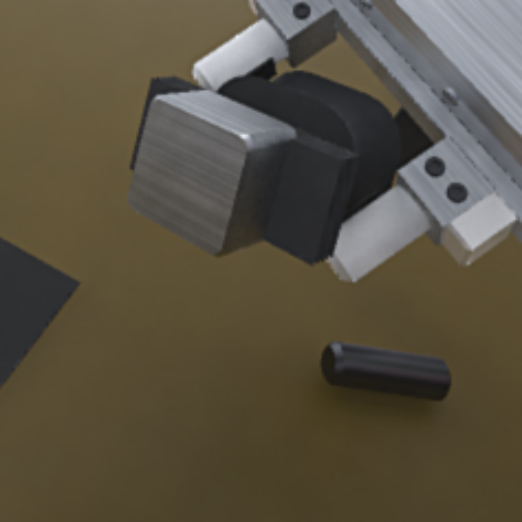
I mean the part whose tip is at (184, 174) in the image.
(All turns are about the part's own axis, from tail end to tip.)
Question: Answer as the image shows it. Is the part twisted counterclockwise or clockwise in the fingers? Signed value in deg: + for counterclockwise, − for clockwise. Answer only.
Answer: 29
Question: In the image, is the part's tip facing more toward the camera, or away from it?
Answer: Toward
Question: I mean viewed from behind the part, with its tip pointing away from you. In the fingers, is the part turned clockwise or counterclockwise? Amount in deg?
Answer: Clockwise, 29°
